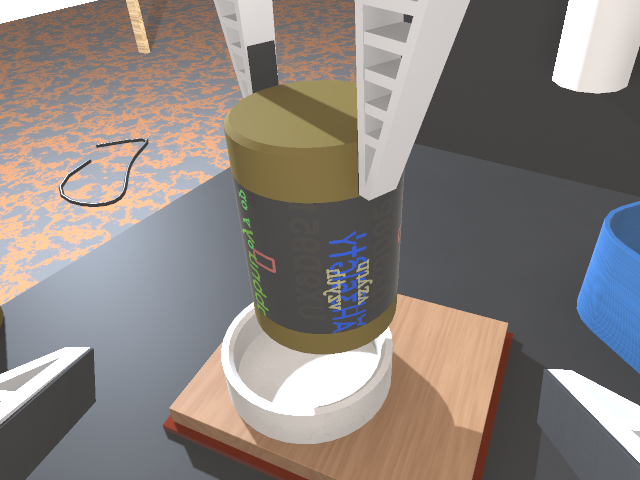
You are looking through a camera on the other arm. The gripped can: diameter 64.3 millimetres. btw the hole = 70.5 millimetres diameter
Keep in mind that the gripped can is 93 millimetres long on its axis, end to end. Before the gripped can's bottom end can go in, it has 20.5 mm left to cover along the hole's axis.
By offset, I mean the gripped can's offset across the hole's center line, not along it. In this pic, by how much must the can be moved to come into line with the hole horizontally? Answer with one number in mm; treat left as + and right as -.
+10.0 mm

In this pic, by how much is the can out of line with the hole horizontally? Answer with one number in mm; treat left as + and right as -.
-10.0 mm

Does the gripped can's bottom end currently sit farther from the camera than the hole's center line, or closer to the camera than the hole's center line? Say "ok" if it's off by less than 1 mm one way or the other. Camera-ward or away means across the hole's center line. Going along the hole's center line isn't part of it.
farther
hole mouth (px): (306, 341)
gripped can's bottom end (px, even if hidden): (325, 303)
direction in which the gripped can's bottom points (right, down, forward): [0.05, 0.81, 0.59]
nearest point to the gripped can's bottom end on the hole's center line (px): (304, 310)
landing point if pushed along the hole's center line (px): (327, 334)
